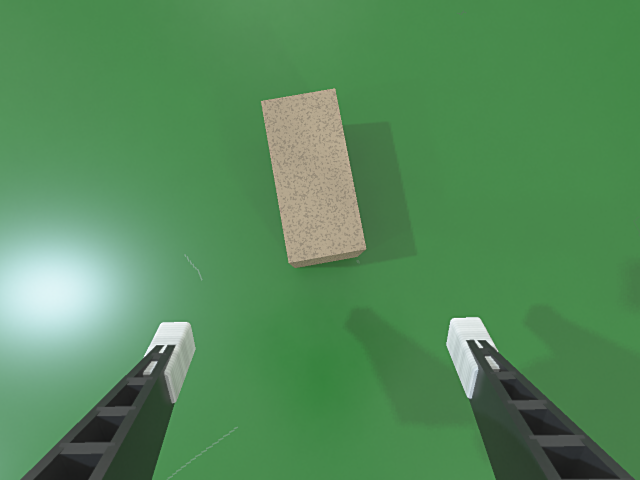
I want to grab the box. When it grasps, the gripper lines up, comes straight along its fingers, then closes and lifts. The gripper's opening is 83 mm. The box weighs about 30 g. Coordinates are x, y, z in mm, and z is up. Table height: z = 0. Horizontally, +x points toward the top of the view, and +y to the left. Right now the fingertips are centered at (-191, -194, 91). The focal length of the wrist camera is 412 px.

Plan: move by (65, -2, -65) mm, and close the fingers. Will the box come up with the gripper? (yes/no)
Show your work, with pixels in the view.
Open fingertips: (242, 188) and (407, 185)
Their height above the table: 25 mm
Way in: clear.
The fingers overlap it by 27 mm from their tips.
Width at the pads: 38 mm
Once gripped, the pads press on it head-on.
Weight: about 30 g
Center of mass: (313, 185)
The pads can hold that.
Answer: yes

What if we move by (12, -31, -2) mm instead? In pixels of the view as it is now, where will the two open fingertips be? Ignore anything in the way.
(289, 298) and (537, 294)

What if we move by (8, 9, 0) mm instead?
(166, 312) and (419, 308)

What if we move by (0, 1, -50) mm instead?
(224, 323) and (410, 320)
